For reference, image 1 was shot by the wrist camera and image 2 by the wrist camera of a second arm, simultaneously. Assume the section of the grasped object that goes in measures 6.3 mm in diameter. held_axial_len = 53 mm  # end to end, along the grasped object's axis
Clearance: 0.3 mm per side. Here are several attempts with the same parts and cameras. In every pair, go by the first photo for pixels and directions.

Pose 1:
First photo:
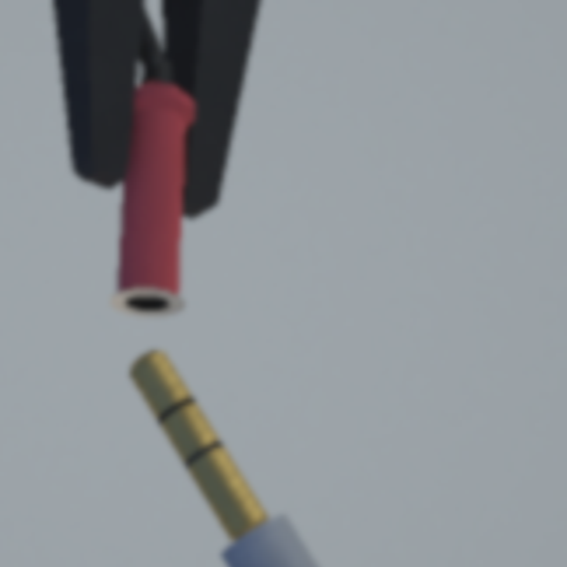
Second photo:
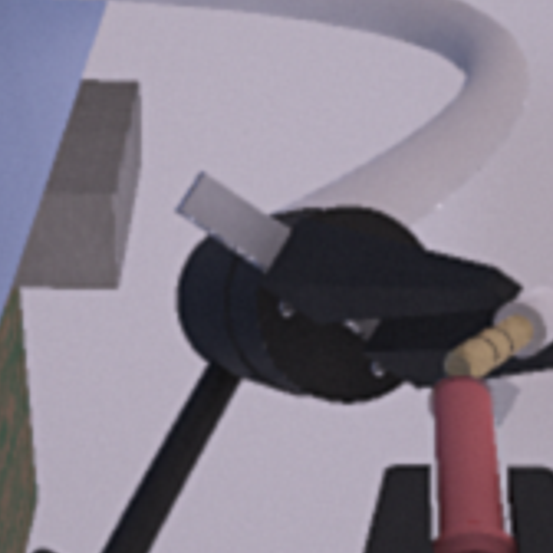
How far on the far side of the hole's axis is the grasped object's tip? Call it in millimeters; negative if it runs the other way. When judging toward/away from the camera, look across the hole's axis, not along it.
0.1
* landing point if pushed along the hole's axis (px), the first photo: (146, 303)
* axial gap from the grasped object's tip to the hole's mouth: 8.8 mm

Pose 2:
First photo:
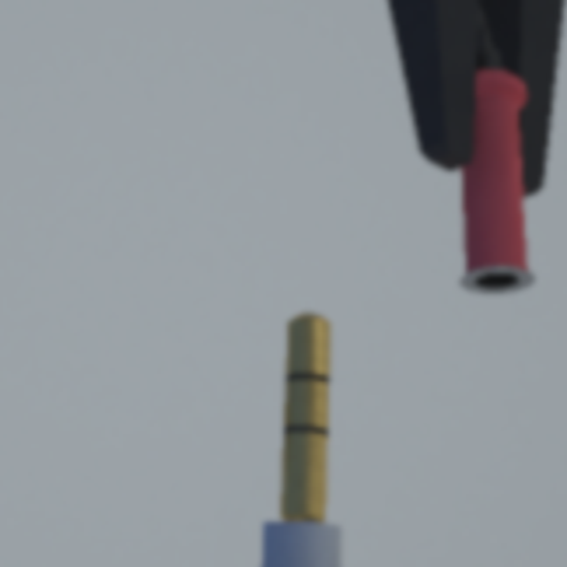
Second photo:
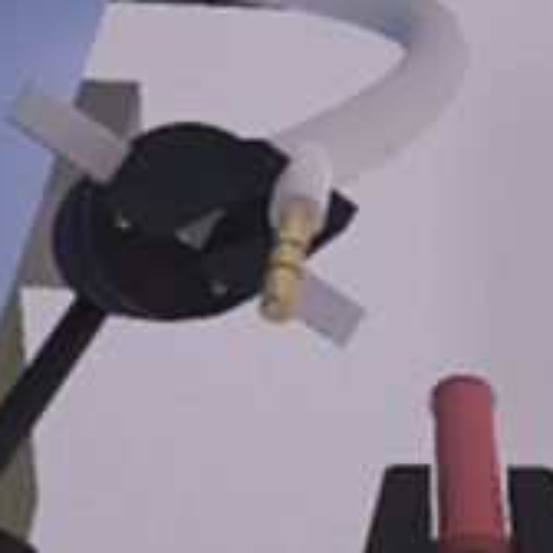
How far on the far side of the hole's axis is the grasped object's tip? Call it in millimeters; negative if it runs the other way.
-17.1
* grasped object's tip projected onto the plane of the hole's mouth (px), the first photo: (310, 242)
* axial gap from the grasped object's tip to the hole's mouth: 12.1 mm
